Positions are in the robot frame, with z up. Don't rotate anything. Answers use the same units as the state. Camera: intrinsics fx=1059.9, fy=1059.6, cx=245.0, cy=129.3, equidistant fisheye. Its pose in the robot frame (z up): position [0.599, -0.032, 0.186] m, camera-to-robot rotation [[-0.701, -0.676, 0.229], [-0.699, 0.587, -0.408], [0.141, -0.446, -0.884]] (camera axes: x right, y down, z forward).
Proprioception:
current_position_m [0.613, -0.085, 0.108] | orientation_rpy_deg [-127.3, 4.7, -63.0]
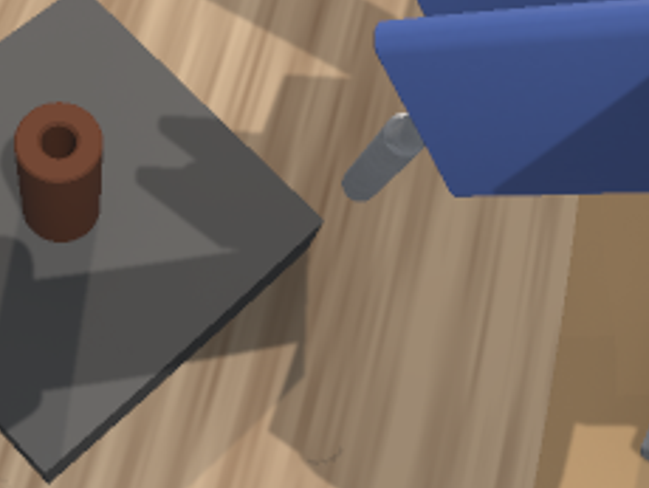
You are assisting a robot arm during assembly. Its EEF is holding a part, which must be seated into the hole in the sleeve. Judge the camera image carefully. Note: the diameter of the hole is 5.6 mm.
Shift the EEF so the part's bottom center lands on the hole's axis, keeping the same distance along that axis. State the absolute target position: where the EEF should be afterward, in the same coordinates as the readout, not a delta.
[0.651, -0.063, 0.108]
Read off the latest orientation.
[-127.3, 4.7, -63.0]
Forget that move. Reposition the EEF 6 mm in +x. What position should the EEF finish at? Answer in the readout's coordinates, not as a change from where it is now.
[0.619, -0.085, 0.108]
